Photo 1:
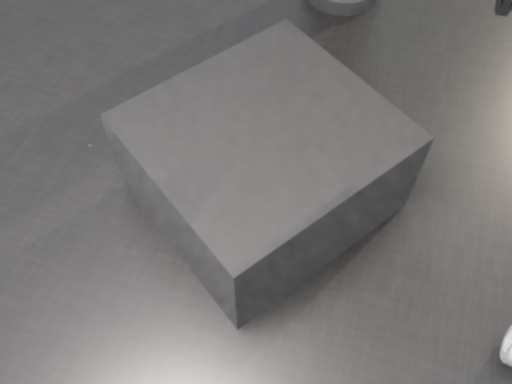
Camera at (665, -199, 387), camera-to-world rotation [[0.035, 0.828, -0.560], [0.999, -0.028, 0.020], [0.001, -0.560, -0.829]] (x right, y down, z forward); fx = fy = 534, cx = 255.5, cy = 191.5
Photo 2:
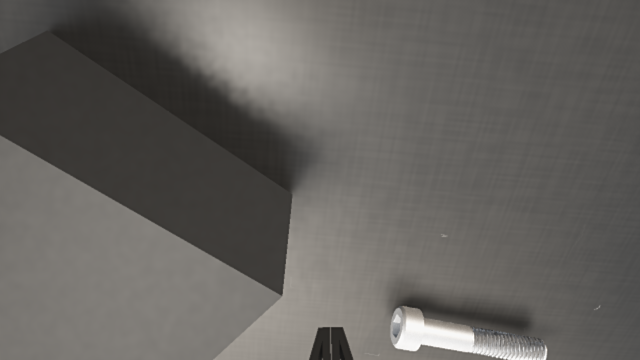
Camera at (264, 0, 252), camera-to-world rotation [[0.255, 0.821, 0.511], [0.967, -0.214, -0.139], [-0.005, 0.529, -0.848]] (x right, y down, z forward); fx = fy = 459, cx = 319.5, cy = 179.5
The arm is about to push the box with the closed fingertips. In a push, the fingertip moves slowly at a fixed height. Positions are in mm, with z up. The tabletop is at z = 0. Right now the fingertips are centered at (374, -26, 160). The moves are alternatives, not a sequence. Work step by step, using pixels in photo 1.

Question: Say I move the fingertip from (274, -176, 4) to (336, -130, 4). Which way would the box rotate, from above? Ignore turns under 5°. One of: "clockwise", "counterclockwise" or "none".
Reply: Center of mass: (263, 163)
Path: (265, 81) to (316, 128)
Looking along the push, its line passes 85 mm left of the center of mass.
Pushing on the left turns it clockwise.
Answer: clockwise

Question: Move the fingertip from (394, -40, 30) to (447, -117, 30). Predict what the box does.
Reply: Center of mass: (263, 163)
Path: (432, 157) to (349, 213)
Looking along the push, its line passes 70 mm left of the center of mass.
Pushing on the left turns it clockwise.
Answer: It slides, and turns clockwise by about 25° (seen from above).
